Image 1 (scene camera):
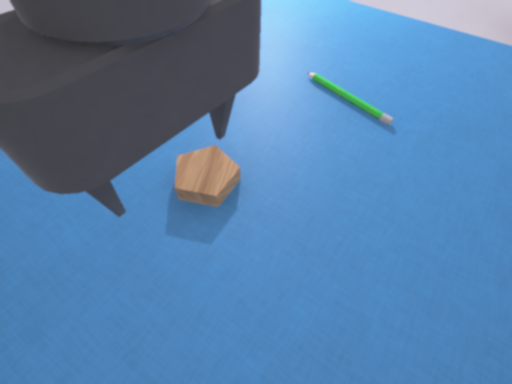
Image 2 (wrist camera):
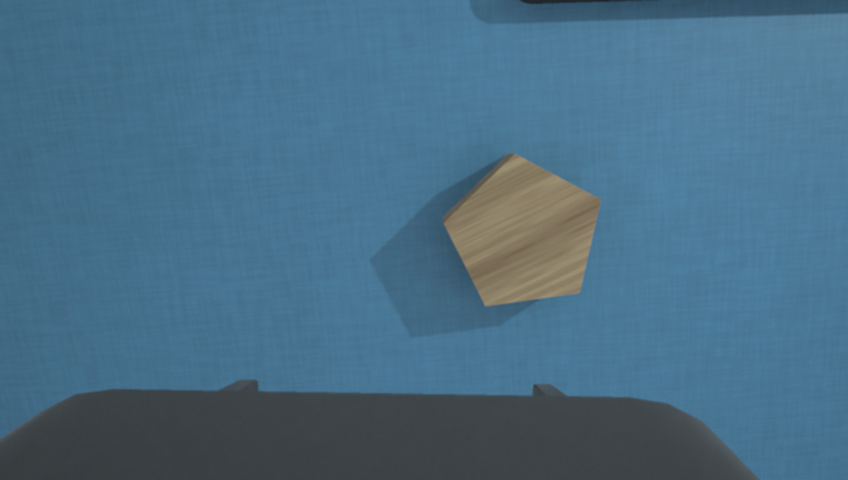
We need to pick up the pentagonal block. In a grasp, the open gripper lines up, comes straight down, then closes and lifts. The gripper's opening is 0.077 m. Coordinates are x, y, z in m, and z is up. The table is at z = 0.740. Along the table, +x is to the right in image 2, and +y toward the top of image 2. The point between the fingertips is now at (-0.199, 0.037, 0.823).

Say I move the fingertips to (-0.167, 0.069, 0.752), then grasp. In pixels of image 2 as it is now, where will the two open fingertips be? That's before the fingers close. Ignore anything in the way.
(393, 234) and (581, 236)

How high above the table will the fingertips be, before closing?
0.012 m

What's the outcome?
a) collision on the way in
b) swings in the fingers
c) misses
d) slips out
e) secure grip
a
